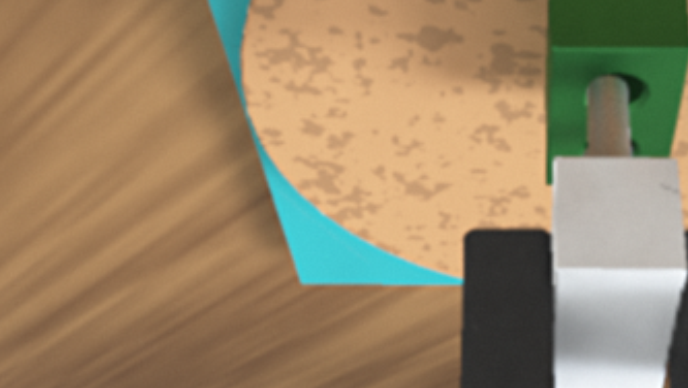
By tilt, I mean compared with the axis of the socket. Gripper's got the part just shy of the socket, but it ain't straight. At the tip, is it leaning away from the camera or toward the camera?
Away
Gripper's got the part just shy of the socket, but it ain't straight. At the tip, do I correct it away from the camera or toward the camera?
Toward
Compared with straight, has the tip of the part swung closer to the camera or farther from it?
farther
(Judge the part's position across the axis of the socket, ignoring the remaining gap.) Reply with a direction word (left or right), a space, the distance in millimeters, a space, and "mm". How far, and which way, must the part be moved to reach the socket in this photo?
right 1.1 mm
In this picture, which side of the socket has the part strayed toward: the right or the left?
It has strayed toward the left.
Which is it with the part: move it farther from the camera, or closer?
Move it farther from the camera, 3.4 mm.
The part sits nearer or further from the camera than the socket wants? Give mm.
Nearer, 3.4 mm.
